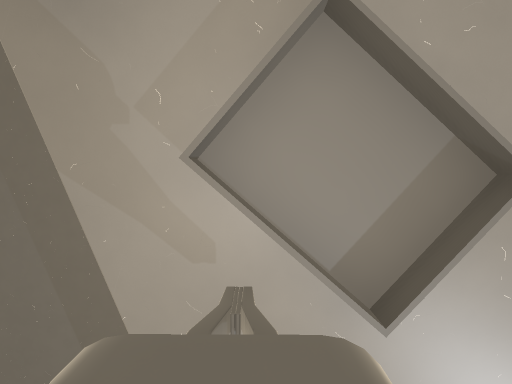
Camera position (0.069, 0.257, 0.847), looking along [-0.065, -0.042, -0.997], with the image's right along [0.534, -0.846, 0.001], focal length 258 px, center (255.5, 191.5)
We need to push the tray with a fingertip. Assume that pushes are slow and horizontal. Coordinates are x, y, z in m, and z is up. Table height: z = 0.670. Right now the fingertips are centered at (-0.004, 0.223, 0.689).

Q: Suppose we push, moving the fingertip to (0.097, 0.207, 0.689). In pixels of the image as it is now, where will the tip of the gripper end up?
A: (349, 176)

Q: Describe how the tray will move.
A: It slides along with almost no turn.
